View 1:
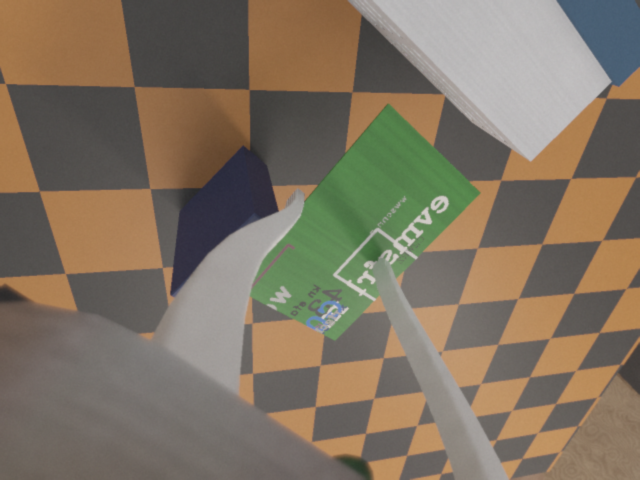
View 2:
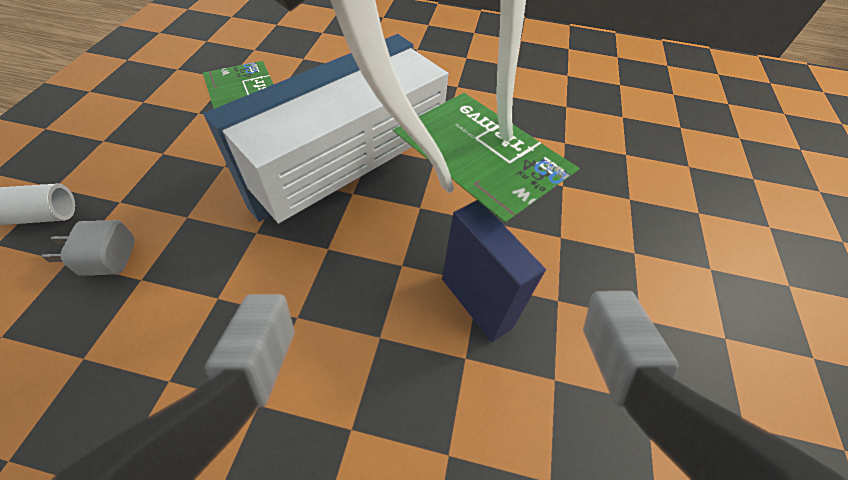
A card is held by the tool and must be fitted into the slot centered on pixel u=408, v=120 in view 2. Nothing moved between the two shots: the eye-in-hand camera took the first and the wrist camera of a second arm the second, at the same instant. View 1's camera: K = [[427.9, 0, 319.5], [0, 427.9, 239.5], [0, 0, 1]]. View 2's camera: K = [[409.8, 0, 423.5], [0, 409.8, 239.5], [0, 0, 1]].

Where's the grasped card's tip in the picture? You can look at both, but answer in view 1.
(438, 151)
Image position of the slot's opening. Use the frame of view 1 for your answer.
(452, 93)
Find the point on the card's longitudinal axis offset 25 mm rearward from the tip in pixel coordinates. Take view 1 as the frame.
(390, 204)
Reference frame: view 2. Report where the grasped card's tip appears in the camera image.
(429, 110)
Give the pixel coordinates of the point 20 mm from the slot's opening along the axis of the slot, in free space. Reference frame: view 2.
(429, 137)
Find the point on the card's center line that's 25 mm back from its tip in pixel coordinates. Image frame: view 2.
(458, 131)
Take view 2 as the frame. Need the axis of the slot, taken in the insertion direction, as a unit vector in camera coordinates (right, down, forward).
[-0.67, -0.62, 0.40]
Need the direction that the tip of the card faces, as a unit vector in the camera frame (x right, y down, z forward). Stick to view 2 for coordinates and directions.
[-0.64, -0.62, 0.47]
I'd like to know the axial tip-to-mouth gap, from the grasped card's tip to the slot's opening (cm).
1.88
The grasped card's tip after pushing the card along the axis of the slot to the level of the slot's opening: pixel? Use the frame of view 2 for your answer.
(408, 94)
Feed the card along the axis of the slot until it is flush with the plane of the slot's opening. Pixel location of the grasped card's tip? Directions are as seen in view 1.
(477, 108)
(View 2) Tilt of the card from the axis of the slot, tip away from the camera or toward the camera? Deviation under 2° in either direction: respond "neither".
Away
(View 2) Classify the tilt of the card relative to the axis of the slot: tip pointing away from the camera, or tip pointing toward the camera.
Away
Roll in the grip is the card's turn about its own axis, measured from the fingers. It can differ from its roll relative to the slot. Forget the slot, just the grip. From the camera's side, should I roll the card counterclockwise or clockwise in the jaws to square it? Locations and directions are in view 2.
counterclockwise
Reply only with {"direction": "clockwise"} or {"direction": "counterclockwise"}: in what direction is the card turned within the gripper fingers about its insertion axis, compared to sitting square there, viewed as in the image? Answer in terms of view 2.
{"direction": "clockwise"}
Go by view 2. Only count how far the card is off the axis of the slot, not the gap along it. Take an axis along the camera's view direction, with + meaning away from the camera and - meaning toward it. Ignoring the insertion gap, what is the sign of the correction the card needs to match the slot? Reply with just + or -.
+
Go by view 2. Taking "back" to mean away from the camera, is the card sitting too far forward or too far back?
too far forward
